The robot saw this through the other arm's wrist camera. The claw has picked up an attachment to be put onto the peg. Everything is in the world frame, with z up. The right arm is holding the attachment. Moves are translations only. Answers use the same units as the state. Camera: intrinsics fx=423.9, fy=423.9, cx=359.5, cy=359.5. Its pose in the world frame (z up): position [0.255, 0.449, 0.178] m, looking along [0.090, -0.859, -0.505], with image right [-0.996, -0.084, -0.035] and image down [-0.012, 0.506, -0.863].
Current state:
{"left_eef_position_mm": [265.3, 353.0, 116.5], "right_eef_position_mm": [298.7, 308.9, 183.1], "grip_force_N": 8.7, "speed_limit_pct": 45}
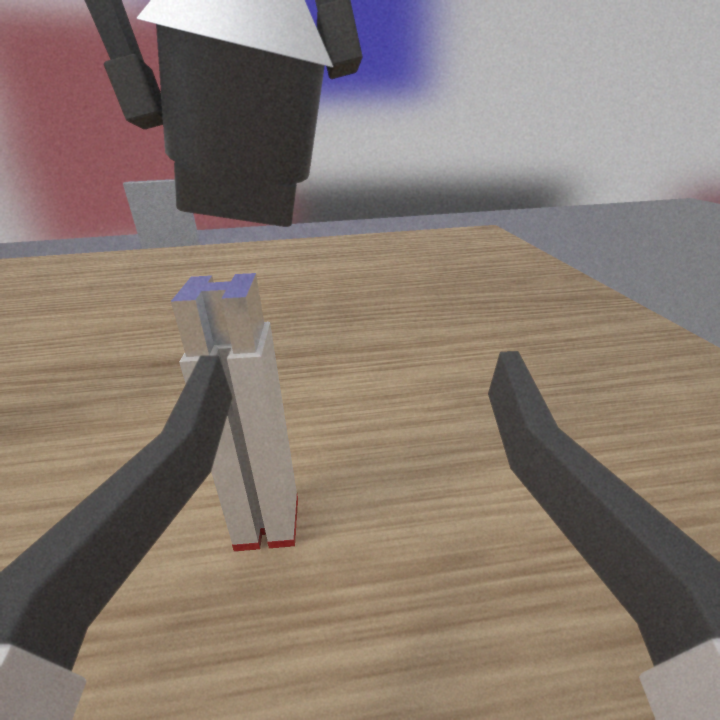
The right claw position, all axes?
[298.7, 308.9, 183.1]

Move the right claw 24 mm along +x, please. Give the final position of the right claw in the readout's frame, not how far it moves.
[322.7, 308.9, 183.1]

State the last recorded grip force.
8.7 N
